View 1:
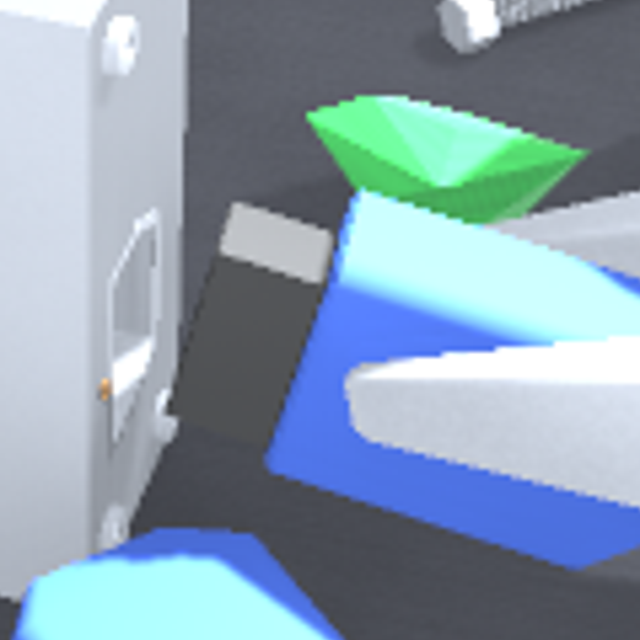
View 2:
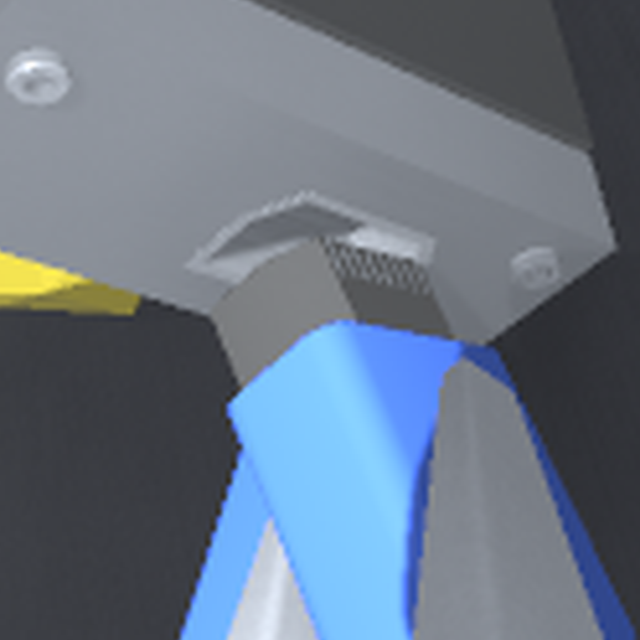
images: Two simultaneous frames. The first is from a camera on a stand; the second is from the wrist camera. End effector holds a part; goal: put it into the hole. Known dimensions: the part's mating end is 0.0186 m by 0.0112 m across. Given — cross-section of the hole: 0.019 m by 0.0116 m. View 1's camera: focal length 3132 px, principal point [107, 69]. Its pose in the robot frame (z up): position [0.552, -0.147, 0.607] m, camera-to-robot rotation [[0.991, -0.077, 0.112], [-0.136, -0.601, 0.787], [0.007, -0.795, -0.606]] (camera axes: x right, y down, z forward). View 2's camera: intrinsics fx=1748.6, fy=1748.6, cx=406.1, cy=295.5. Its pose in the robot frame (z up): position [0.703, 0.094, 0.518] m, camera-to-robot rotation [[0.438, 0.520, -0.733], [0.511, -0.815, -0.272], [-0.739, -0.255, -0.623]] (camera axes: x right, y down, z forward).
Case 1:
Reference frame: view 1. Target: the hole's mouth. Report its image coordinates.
[133, 323]

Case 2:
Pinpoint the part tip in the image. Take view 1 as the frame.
[201, 295]

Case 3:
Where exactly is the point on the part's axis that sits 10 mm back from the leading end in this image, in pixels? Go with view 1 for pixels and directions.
[313, 331]

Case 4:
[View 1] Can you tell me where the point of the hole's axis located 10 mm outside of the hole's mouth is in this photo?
[245, 348]

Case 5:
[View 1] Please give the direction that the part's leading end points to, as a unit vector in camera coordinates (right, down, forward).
[-0.95, -0.30, 0.04]

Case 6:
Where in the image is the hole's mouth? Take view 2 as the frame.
[325, 257]

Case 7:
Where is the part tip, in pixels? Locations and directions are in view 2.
[325, 284]

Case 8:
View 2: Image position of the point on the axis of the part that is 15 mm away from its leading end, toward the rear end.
[390, 431]

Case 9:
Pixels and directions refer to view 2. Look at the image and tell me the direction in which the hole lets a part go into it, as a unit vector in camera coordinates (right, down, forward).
[-0.17, -0.82, 0.54]

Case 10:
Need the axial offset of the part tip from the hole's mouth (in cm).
0.53

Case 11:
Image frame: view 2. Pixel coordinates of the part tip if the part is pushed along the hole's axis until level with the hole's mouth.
[316, 235]

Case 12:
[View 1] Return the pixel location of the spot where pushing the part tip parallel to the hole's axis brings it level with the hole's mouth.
[141, 282]

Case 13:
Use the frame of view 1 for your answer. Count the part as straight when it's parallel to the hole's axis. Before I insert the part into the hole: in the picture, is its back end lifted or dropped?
Dropped

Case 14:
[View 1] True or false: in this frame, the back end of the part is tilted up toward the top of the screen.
False

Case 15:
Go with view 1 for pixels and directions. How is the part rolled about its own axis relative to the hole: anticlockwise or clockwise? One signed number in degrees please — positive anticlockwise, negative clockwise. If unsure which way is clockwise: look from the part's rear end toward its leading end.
-5

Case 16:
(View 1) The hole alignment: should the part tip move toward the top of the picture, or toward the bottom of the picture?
Down

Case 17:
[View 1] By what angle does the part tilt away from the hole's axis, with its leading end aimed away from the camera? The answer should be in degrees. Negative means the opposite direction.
-12
